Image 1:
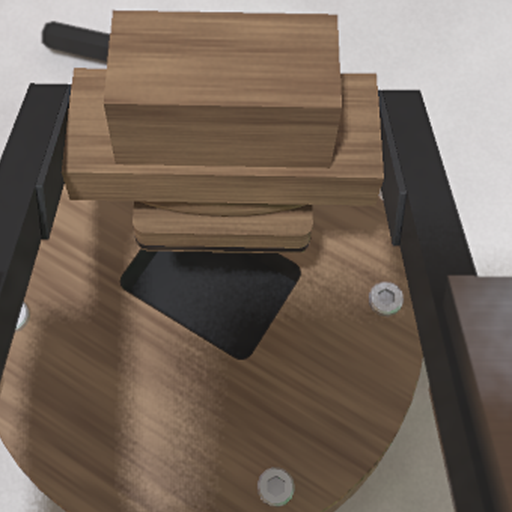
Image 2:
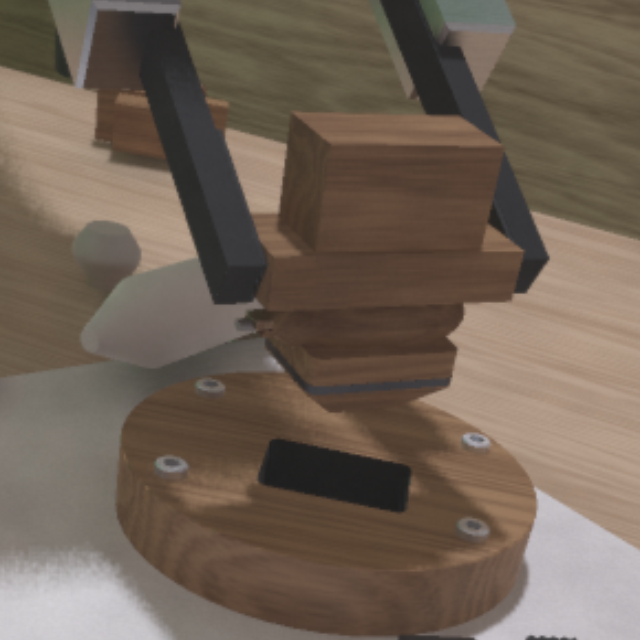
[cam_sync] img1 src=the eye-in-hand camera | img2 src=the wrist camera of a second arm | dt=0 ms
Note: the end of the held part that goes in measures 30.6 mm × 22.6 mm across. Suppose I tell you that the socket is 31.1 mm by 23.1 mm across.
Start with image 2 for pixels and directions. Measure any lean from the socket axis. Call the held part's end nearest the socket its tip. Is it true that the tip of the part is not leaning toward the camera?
Yes
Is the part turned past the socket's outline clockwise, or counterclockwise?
counterclockwise
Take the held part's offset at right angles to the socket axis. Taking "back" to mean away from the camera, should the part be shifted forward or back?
back
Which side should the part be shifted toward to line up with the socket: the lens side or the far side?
the far side
